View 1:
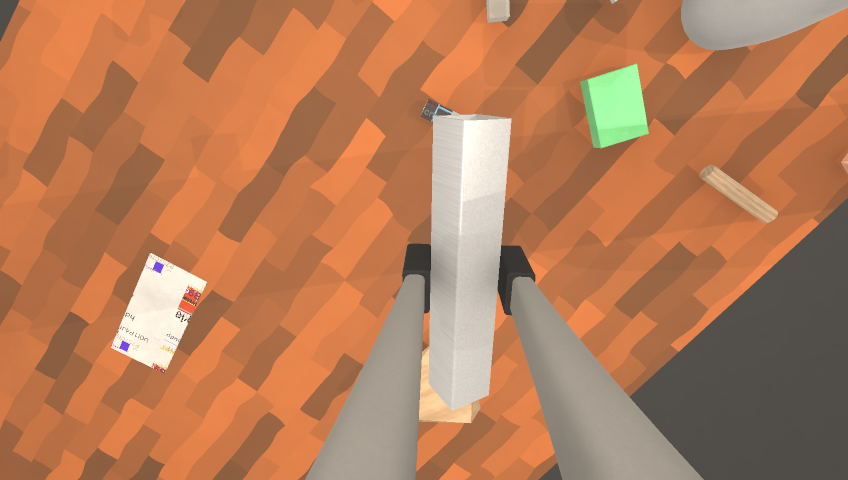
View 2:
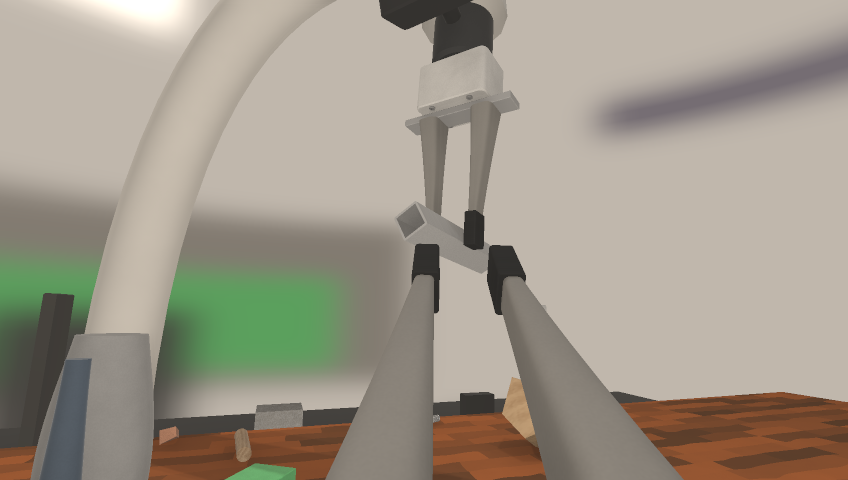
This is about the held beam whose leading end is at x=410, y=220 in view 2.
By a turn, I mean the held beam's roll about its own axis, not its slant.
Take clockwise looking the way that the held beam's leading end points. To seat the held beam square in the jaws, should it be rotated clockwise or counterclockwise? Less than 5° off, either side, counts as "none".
counterclockwise

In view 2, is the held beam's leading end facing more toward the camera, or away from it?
toward
